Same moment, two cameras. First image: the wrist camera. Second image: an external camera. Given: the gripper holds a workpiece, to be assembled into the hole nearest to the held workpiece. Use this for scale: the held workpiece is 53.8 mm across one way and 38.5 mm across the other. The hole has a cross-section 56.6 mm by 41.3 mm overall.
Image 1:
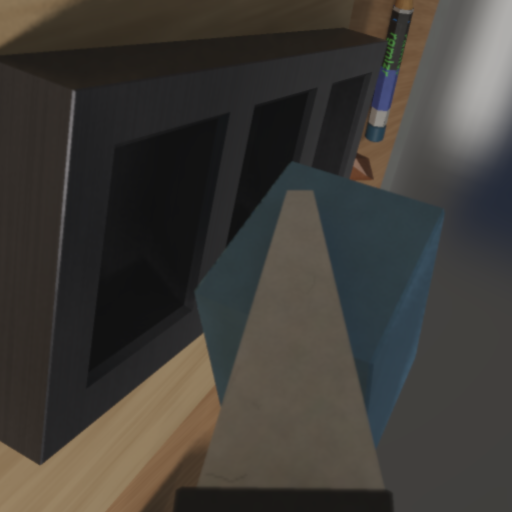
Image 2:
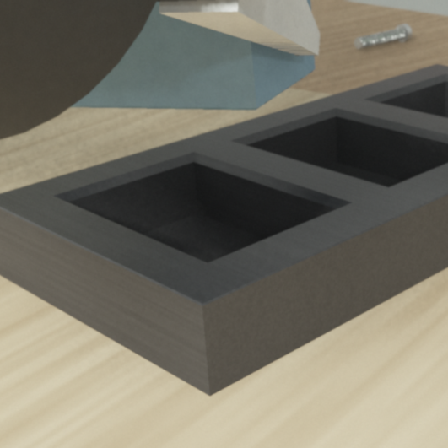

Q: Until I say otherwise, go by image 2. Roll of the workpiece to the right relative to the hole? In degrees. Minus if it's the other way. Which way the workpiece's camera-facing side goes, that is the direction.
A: 26
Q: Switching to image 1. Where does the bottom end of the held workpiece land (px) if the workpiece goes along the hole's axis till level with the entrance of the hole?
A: [149, 254]
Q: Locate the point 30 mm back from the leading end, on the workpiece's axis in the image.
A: [379, 351]
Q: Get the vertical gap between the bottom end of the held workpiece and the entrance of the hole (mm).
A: 28.9 mm
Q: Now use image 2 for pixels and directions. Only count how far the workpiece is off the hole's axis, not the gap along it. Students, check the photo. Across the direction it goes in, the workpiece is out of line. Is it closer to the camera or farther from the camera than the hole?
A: Closer
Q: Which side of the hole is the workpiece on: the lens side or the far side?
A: the lens side
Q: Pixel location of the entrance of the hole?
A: [199, 199]
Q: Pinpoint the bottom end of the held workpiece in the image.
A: [178, 88]
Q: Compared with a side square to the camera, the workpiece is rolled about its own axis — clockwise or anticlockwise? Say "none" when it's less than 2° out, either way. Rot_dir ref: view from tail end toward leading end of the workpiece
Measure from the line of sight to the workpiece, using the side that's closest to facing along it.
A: clockwise
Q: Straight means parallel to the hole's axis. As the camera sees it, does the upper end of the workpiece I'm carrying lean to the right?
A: No
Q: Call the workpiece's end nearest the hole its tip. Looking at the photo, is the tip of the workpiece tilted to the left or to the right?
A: To the right.
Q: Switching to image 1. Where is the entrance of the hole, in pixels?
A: [161, 244]
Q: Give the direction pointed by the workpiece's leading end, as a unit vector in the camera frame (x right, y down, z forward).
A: [-0.89, -0.31, 0.32]
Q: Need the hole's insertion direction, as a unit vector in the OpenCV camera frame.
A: [-0.88, -0.36, 0.30]
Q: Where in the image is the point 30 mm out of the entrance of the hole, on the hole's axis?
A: [268, 292]
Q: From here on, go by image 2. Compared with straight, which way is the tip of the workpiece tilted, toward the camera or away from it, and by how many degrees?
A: Toward the camera, 2°
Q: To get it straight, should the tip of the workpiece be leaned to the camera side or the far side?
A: Lean it 2° to the far side.
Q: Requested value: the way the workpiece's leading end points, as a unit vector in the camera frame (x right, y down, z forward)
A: [0.06, 0.93, 0.36]
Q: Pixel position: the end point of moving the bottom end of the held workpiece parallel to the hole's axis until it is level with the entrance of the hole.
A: [188, 205]
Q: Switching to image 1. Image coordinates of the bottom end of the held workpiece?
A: [254, 302]
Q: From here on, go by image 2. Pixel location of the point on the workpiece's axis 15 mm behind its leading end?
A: [170, 22]
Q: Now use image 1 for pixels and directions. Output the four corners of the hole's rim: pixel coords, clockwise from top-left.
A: [120, 152], [224, 120], [189, 307], [92, 377]
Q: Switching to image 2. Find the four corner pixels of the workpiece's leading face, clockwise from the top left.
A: [33, 106], [117, 71], [312, 71], [255, 110]
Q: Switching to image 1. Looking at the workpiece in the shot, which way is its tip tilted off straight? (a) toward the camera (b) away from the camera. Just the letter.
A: b
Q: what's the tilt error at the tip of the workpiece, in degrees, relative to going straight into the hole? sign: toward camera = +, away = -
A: -2°
